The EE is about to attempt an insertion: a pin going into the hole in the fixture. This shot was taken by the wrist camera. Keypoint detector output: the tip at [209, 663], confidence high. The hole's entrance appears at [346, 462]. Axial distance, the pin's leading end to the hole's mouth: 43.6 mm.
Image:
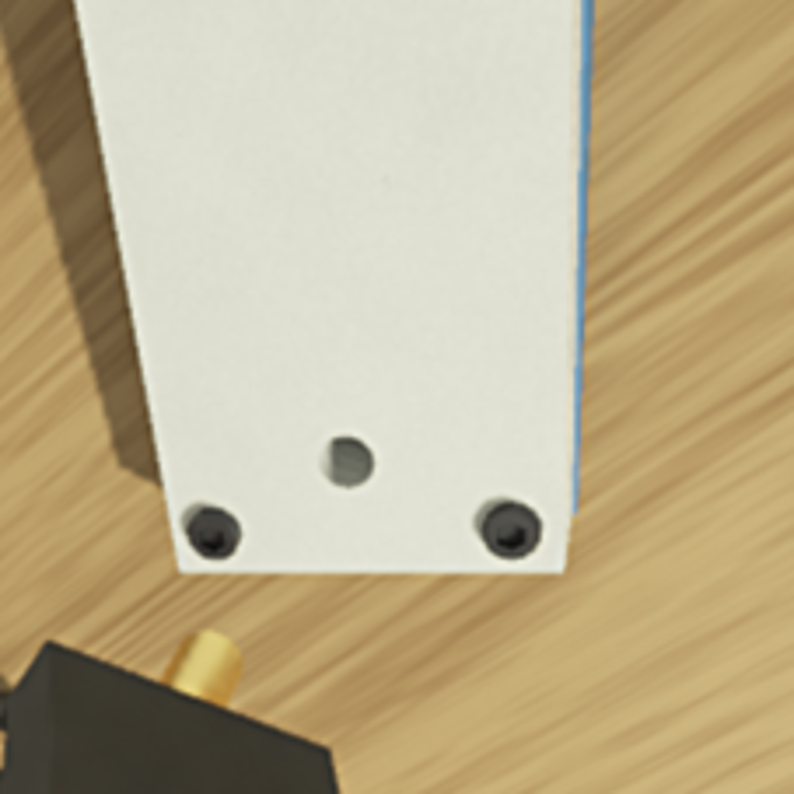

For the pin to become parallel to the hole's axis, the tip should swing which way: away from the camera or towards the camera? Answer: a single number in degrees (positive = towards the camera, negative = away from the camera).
5
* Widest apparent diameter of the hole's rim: 58 px
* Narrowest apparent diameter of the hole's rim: 53 px
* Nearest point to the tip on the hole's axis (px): [254, 683]
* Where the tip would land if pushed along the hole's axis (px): [310, 446]
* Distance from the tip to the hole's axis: 4 mm
